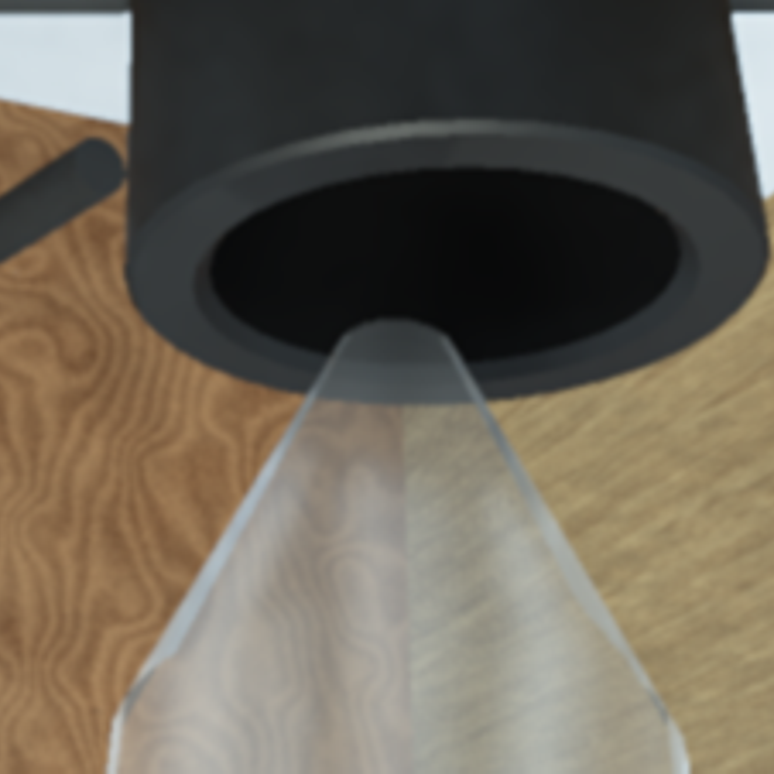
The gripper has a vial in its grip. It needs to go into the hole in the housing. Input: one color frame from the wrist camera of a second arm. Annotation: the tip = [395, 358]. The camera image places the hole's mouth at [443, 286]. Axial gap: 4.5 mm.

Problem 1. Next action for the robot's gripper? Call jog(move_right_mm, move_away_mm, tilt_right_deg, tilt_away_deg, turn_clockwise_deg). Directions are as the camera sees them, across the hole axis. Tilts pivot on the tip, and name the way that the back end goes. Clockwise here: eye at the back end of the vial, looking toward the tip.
jog(2.4, 2.4, 2, 16, 0)
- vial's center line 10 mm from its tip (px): [395, 552]
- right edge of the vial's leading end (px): [456, 358]
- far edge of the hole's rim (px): [447, 378]
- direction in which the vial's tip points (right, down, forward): [0.08, -0.64, 0.76]
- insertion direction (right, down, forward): [0.01, -0.82, 0.57]
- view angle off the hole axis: 65 degrees
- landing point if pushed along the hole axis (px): [390, 266]
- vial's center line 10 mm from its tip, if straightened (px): [408, 582]
